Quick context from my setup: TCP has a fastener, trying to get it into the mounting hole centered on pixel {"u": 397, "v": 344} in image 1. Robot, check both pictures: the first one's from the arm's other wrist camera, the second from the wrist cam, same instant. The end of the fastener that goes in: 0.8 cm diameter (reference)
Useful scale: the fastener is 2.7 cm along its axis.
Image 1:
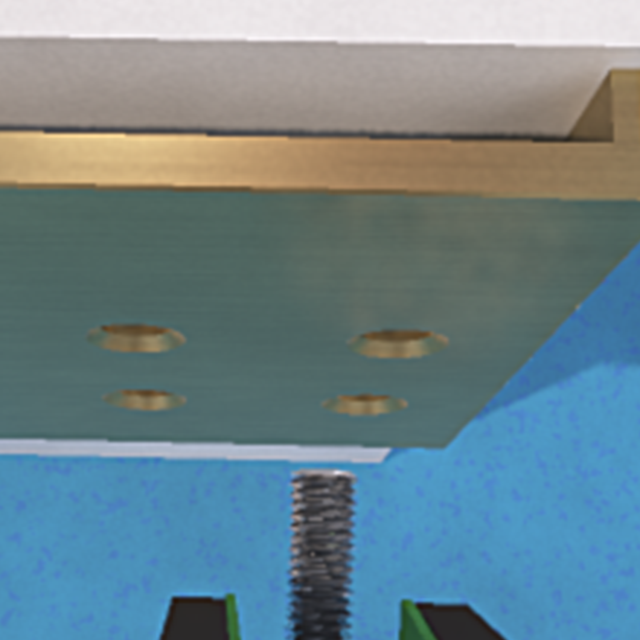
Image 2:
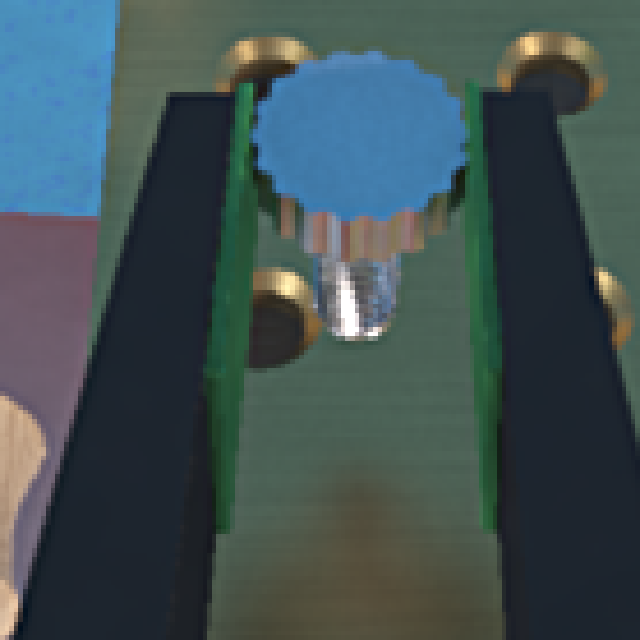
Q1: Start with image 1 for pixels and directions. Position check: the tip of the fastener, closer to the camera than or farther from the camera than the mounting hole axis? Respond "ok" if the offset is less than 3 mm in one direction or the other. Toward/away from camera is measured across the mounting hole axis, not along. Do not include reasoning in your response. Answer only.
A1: Closer
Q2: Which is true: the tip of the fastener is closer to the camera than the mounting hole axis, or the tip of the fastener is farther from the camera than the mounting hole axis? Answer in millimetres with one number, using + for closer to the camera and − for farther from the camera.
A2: 12
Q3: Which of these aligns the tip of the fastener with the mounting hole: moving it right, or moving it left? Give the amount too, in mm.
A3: 9 mm right
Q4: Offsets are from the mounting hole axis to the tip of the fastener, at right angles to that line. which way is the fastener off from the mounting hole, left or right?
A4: left
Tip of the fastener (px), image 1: [324, 474]
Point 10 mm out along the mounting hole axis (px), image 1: [397, 420]
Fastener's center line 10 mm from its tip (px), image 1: [321, 560]
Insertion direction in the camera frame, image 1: [0.03, -0.98, 0.20]
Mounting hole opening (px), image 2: [262, 318]
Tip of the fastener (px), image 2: [355, 305]
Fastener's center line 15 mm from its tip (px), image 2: [358, 214]
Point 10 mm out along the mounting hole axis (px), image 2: [257, 265]
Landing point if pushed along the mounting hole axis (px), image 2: [358, 407]
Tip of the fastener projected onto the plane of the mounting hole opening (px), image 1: [325, 316]
